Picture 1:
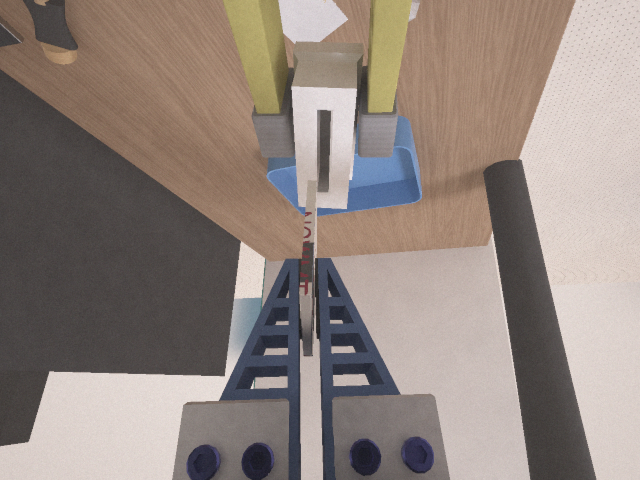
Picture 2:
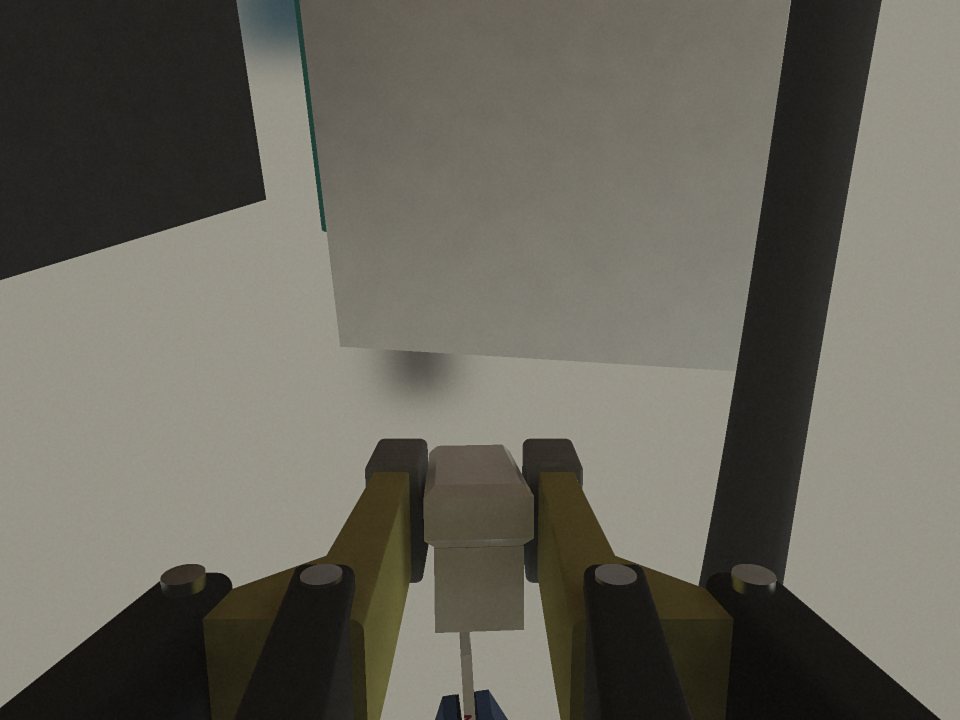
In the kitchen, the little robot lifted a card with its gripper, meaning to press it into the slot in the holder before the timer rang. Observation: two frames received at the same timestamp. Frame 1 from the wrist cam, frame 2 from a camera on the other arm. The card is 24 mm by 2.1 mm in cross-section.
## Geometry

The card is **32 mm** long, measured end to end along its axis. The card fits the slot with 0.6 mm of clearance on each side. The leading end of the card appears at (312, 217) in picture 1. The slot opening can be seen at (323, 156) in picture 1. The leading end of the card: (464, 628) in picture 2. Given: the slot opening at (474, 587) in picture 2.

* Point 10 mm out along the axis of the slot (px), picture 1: (320, 181)
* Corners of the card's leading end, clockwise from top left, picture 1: (307, 179), (316, 179), (316, 248), (309, 248)
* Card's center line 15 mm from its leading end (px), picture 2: (468, 700)
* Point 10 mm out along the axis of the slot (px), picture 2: (475, 639)
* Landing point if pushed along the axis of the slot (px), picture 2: (463, 568)
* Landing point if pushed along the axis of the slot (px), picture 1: (316, 186)
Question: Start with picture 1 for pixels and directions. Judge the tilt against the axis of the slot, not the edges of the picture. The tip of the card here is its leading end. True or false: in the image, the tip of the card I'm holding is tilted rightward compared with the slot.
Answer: False
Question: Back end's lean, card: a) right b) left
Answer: a
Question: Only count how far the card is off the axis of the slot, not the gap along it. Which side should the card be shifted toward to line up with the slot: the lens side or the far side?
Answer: the lens side
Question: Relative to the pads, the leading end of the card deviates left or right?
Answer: Right
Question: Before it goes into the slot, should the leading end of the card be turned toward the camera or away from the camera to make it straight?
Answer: toward
